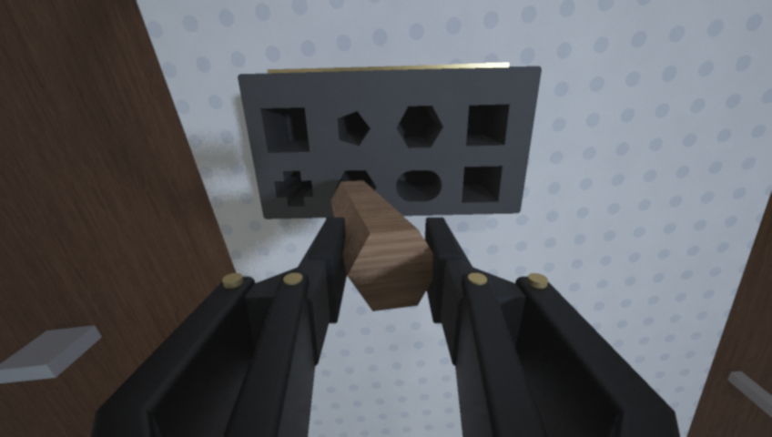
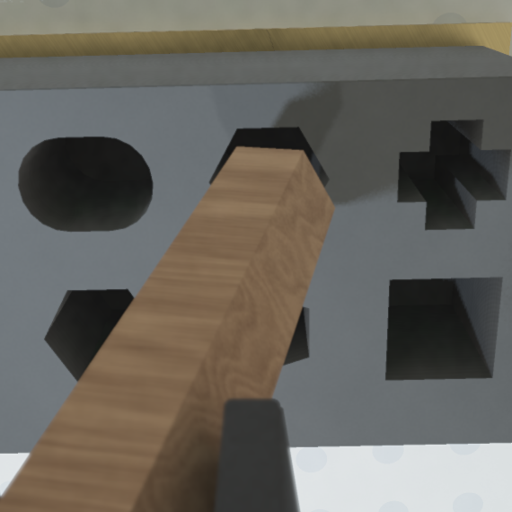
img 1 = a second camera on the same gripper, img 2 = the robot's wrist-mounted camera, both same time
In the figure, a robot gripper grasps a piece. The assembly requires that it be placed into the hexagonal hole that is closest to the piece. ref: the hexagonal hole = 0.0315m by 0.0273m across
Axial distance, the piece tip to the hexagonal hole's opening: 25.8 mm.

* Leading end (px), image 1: [353, 200]
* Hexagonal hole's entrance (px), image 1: [356, 187]
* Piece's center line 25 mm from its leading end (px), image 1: [357, 207]
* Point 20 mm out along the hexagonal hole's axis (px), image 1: [353, 196]
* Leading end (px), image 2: [270, 203]
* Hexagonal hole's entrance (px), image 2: [269, 180]
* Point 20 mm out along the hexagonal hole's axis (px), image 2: [269, 200]
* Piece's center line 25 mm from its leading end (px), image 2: [246, 250]
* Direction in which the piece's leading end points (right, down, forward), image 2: [0.21, -0.54, 0.82]
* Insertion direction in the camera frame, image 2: [0.00, -0.42, 0.91]
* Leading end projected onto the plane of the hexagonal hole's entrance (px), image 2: [269, 177]
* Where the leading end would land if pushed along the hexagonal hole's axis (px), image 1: [356, 188]
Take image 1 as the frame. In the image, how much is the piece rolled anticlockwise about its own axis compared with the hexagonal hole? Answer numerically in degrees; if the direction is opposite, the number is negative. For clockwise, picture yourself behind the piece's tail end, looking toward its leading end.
-1
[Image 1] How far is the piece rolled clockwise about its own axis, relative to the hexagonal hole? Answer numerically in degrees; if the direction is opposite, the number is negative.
1
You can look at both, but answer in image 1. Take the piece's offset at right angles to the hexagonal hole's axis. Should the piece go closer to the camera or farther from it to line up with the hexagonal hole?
Closer
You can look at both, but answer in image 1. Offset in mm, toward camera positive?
-0.9 mm
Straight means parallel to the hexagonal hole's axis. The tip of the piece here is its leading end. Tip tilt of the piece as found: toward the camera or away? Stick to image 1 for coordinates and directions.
As found, the tip is tilted 12° away from the camera.
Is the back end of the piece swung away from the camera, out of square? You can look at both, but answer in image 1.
No
